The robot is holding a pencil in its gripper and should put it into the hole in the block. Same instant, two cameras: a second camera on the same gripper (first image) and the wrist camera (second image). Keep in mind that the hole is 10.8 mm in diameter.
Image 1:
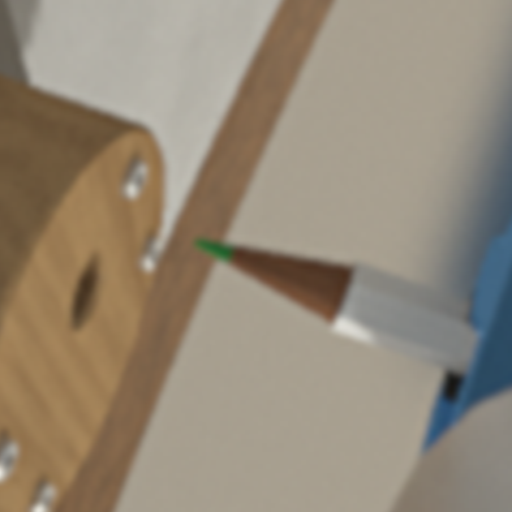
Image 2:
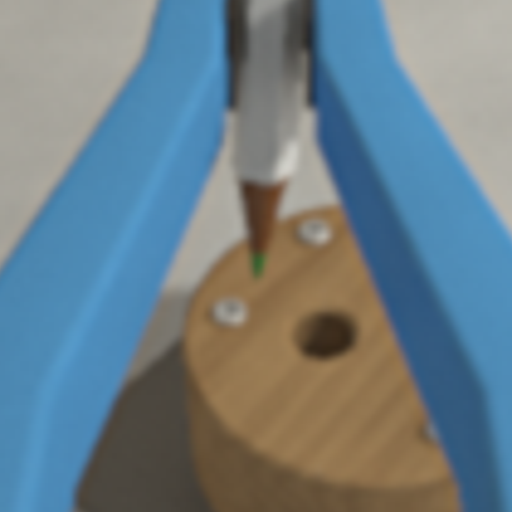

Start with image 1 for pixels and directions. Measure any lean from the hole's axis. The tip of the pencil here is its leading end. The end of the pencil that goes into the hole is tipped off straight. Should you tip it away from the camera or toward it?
away

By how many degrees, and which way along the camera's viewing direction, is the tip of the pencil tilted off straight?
11.5° toward the camera

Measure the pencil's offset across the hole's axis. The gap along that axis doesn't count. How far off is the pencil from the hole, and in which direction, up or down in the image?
10.9 mm up

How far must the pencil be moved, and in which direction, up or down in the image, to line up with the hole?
10.9 mm down
